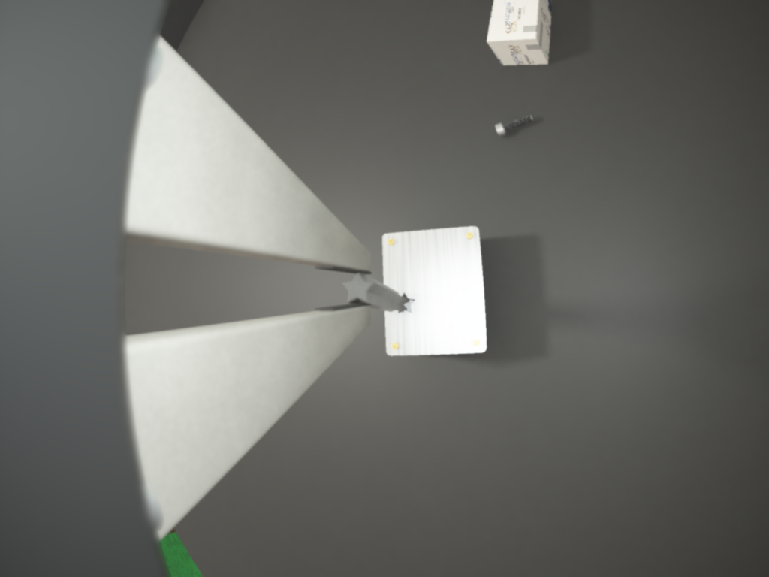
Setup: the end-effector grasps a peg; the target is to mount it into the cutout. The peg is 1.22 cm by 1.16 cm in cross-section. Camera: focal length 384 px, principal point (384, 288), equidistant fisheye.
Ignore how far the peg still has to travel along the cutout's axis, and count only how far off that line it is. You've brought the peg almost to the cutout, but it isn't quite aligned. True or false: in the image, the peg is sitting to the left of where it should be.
True
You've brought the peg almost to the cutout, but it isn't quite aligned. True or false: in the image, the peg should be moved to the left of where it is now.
False
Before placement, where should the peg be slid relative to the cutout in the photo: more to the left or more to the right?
It should be slid more to the right.
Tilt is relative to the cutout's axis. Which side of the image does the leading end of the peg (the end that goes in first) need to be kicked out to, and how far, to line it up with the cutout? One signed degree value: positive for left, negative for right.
-2°
